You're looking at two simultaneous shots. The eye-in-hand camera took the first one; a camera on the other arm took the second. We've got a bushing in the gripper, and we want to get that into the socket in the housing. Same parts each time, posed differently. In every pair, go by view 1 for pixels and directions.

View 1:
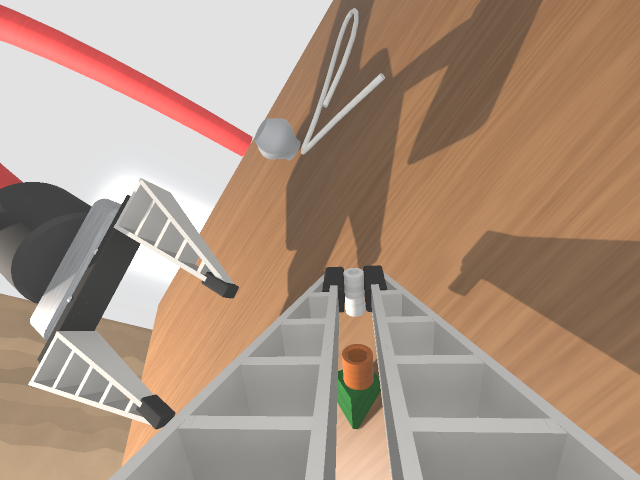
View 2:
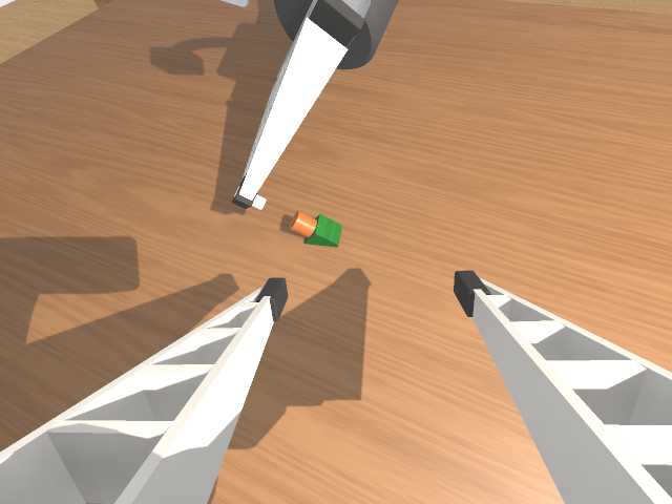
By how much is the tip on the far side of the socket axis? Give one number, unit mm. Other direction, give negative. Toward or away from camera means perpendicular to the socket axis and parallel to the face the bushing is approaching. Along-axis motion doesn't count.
0.0
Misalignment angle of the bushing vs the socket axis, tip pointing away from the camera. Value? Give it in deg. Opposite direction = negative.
0
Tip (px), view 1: (355, 311)
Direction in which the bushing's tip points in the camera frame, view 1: [0.08, 0.93, 0.35]
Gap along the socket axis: 21.5 mm

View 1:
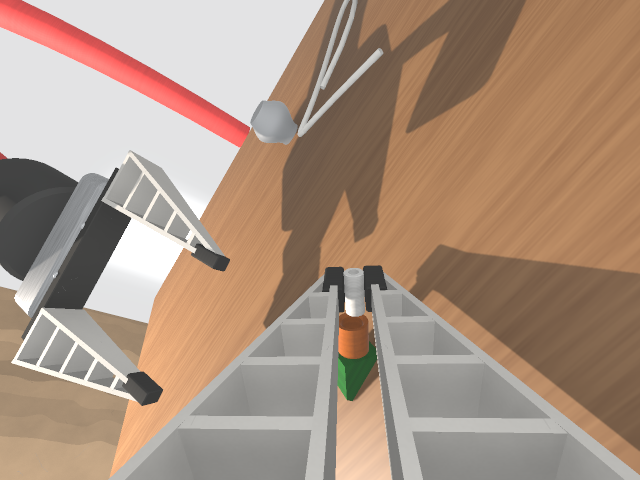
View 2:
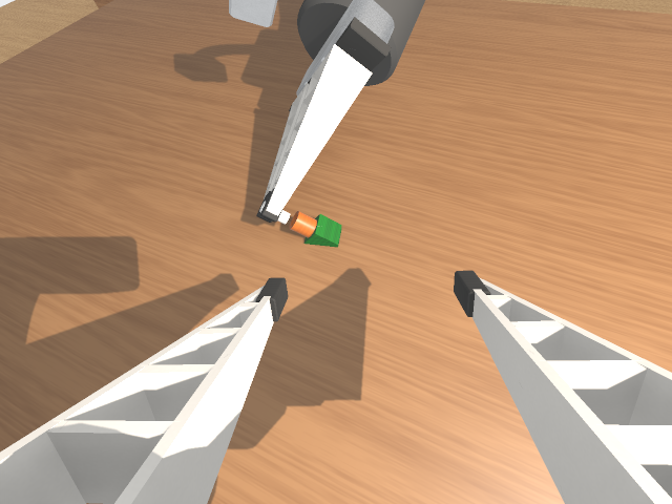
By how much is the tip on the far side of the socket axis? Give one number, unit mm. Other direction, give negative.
1.1
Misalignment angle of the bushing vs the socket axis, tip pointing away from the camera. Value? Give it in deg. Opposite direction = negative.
0
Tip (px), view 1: (355, 311)
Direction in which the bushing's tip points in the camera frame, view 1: [0.08, 0.93, 0.35]
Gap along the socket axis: 3.9 mm
